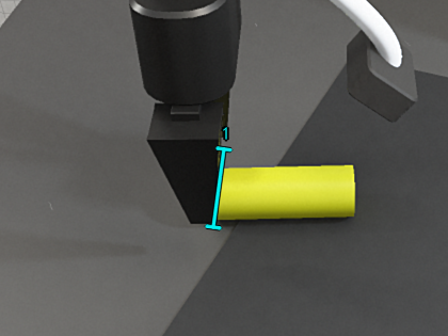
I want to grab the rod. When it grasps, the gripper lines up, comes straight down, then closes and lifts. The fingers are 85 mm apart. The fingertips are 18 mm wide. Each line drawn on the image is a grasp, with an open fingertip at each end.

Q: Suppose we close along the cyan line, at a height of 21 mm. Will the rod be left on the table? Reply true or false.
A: false
